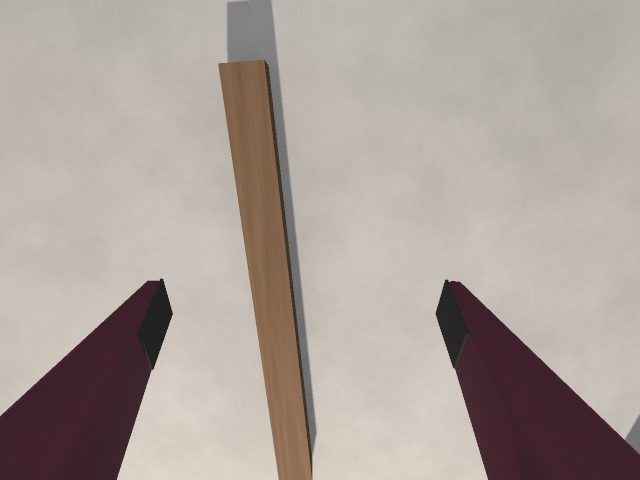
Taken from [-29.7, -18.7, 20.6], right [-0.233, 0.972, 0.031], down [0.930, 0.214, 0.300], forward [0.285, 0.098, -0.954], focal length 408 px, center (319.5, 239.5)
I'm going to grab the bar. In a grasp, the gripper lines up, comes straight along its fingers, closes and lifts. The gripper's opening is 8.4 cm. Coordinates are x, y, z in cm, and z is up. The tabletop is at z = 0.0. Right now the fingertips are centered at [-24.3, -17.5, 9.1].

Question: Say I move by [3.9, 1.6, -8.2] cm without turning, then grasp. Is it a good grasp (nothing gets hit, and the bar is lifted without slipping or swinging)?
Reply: Yes.

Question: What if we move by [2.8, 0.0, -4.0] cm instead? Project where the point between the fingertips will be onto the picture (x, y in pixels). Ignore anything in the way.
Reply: [291, 314]

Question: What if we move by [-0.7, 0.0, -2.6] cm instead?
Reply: [309, 248]

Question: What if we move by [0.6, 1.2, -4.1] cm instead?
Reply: [331, 272]
